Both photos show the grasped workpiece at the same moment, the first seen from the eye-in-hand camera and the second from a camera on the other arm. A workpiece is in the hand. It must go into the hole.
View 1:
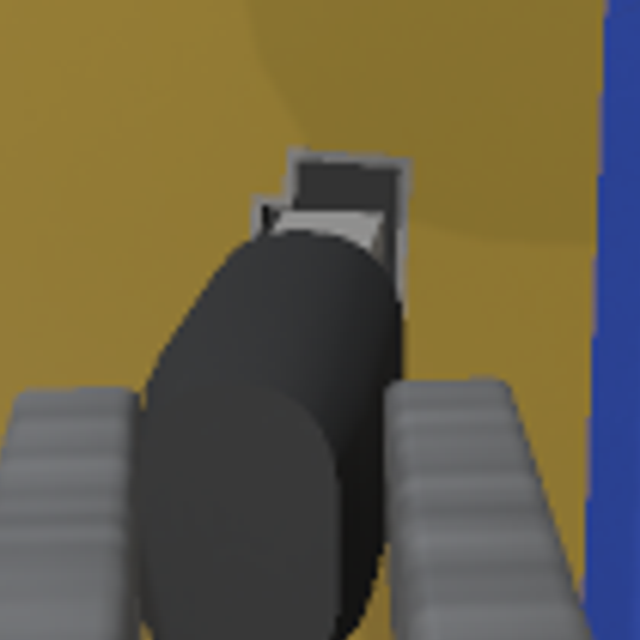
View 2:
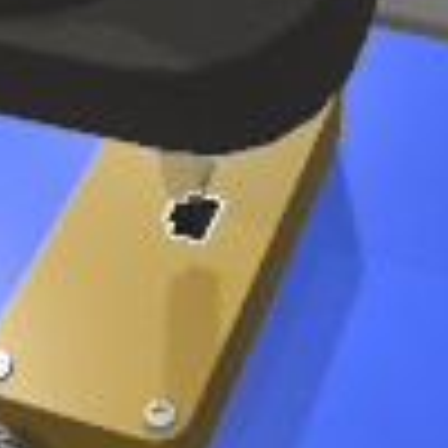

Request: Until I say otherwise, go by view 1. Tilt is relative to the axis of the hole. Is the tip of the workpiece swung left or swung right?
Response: It's swung right.
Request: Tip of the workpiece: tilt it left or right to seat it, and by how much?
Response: Left by 6.2°
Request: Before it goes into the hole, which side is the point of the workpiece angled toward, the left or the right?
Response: It's angled toward the right.
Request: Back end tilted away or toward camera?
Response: toward
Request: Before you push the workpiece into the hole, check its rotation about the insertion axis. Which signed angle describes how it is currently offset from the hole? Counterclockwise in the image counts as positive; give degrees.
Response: +4.8°
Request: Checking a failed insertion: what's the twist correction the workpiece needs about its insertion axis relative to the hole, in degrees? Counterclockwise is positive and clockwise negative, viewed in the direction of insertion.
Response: -4.8°
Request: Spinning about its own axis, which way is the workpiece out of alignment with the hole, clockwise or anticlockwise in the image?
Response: It's out anticlockwise.
